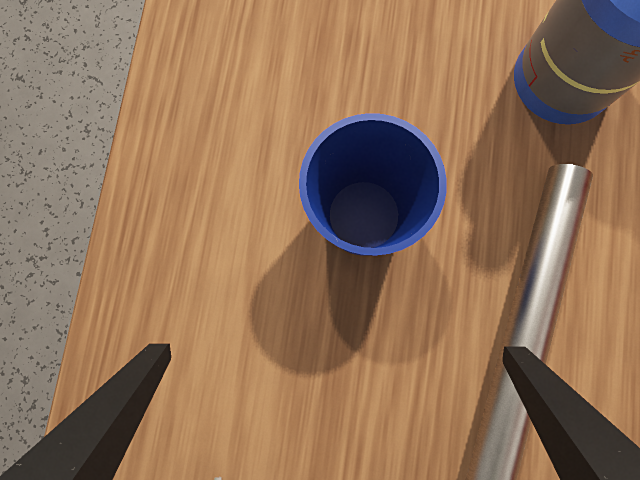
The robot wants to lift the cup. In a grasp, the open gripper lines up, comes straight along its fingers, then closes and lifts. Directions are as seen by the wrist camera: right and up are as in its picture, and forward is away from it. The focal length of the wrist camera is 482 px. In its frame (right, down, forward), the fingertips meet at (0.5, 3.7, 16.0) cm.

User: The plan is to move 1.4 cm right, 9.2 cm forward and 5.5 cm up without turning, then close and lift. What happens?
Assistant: It's held firmly, and lifts cleanly.

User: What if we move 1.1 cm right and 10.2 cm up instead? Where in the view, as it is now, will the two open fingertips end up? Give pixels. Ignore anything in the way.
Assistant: (202, 44) and (536, 40)

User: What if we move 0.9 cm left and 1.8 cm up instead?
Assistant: (144, 297) and (476, 299)
